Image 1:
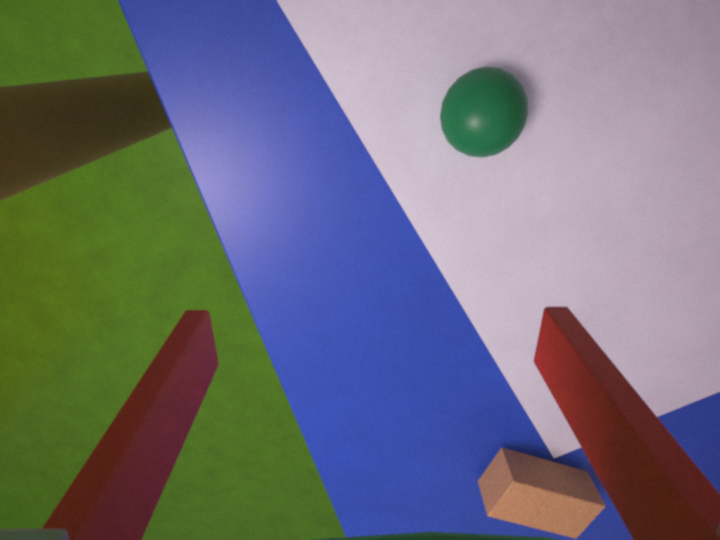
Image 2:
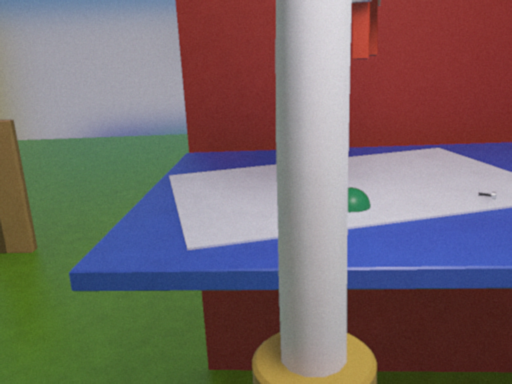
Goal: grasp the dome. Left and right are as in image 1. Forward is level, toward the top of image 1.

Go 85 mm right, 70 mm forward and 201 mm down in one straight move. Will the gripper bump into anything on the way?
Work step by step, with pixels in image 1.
Path of the gripper's tip: [376, 334] to [507, 45]
Height above the table: 217 mm to 17 mm
Nothing is in the way.
Answer: No
